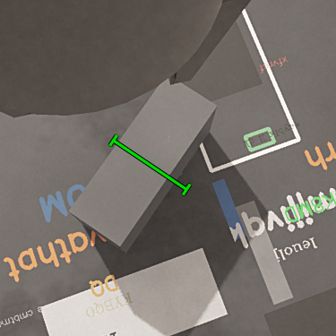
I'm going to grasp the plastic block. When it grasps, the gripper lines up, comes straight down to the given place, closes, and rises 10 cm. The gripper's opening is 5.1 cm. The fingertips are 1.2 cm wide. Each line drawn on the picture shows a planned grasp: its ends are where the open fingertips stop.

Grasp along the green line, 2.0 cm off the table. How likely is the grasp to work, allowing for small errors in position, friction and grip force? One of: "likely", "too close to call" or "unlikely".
likely
